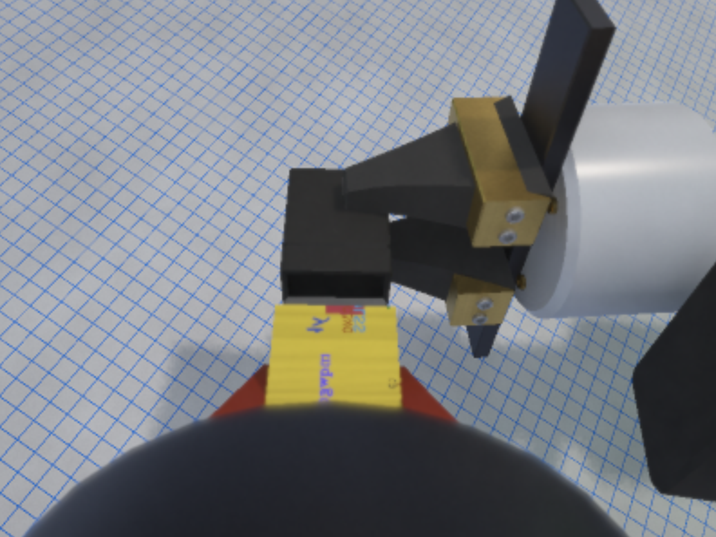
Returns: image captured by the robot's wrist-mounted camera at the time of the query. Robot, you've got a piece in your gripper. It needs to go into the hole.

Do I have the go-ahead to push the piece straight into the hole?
Yes. It's lined up and straight, so guide it straight in.

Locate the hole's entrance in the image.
(335, 292)

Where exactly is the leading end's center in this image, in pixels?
(335, 314)

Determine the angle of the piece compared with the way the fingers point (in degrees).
40 degrees

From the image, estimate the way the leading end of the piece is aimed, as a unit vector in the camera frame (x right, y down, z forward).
[0.01, -0.76, 0.65]

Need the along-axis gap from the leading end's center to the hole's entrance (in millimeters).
7.0 mm

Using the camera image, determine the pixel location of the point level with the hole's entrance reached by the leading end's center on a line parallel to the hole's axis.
(335, 292)

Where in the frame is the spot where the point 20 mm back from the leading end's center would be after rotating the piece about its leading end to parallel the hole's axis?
(334, 383)
